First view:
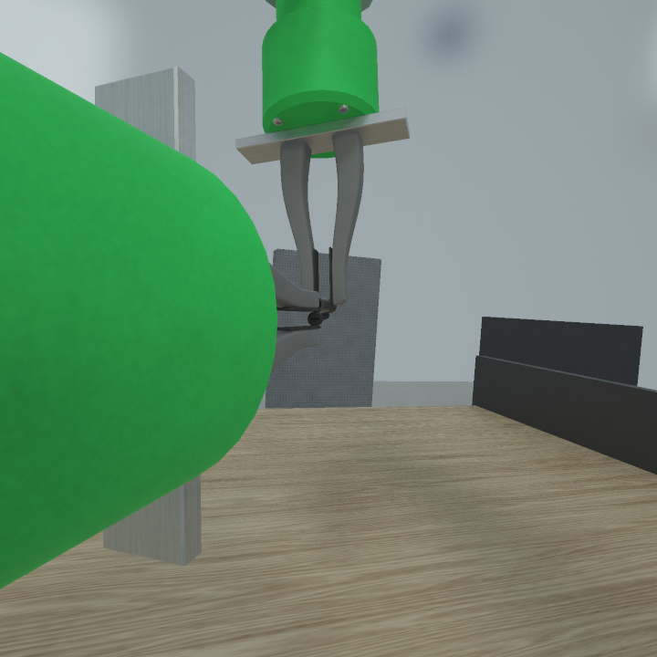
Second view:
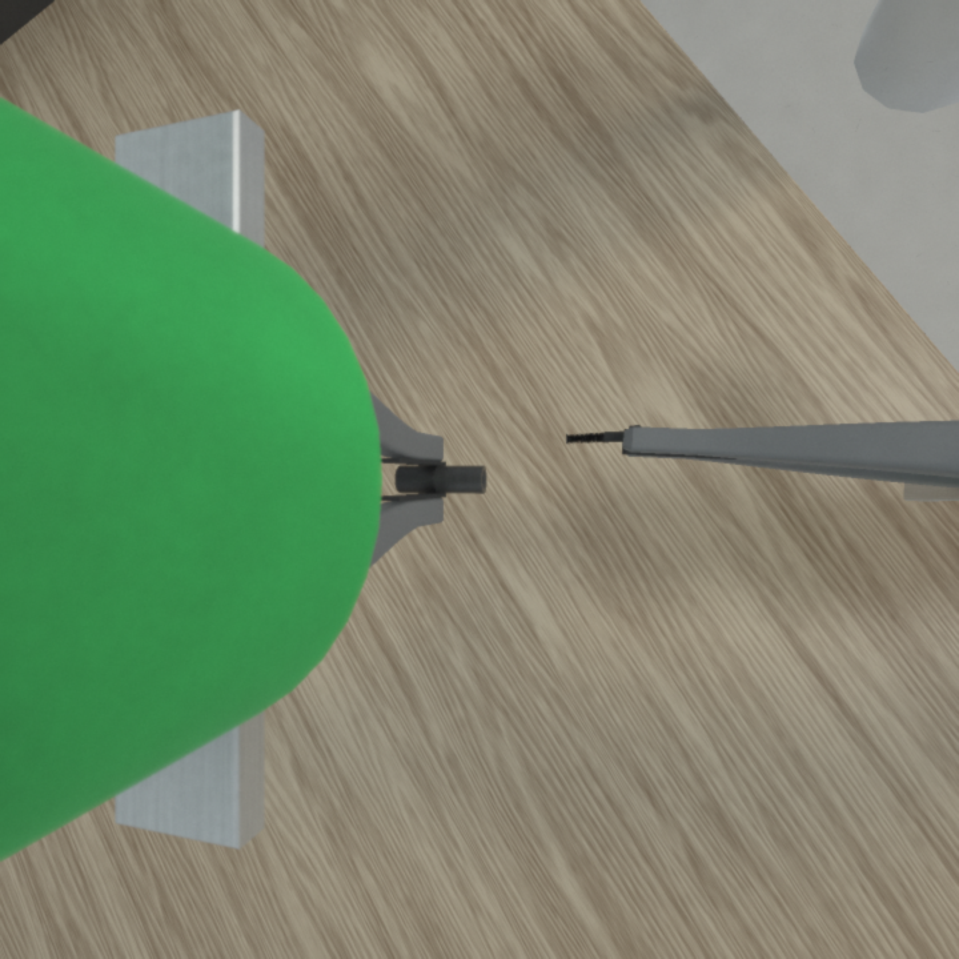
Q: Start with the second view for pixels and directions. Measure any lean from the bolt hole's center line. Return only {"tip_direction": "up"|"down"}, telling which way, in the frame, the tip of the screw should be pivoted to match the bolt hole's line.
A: {"tip_direction": "up"}
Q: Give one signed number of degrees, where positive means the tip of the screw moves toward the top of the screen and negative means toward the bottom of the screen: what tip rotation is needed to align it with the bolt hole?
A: 2
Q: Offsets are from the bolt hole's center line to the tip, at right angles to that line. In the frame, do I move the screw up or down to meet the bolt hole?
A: down
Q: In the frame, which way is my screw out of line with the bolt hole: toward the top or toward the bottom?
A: top
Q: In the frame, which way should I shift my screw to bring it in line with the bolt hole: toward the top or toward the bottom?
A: bottom
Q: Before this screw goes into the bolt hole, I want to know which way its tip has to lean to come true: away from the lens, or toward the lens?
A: Away from the lens
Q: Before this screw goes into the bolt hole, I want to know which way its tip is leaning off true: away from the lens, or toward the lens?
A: Toward the lens
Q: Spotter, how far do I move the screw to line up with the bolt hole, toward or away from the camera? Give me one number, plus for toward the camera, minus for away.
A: +6 mm
